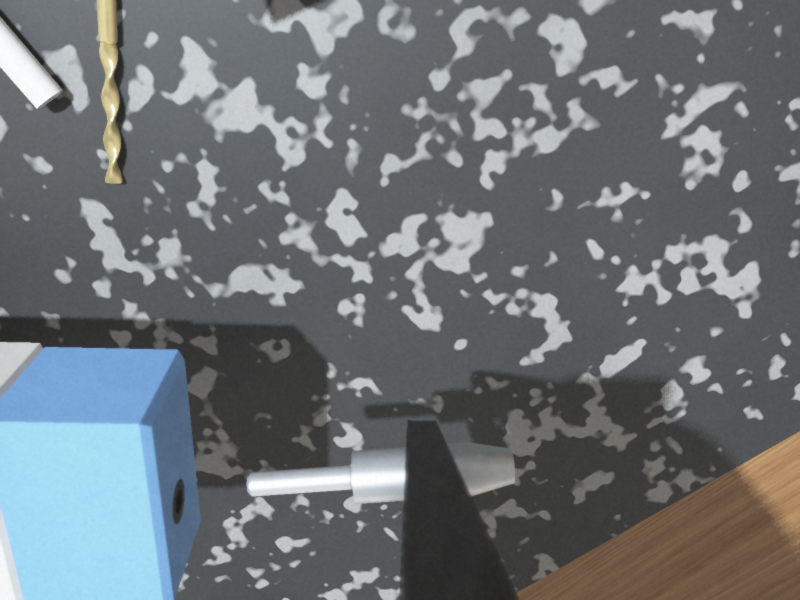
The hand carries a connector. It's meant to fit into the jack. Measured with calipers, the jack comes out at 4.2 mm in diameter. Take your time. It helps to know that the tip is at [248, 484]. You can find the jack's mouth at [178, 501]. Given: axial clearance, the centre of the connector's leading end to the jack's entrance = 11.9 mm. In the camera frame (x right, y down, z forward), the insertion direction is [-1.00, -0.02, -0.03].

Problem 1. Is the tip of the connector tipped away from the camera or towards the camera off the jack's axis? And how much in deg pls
Away, 4°

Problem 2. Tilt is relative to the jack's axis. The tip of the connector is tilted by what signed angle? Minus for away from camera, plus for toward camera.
-4°

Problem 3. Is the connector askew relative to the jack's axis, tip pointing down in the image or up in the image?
Down

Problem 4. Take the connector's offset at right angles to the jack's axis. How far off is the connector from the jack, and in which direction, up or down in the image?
2.9 mm up

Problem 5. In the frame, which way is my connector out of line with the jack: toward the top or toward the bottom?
top

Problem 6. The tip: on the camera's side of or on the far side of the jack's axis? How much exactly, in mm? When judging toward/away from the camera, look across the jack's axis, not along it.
Camera's side, 1.5 mm

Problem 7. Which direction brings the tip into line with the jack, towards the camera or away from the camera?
Away
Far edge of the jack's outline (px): [181, 501]
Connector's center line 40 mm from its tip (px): [483, 467]
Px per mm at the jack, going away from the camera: 1.5
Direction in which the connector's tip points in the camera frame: [-1.00, 0.07, 0.01]
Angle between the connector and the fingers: 90°
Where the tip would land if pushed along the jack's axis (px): [177, 483]
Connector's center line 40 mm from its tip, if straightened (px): [483, 488]
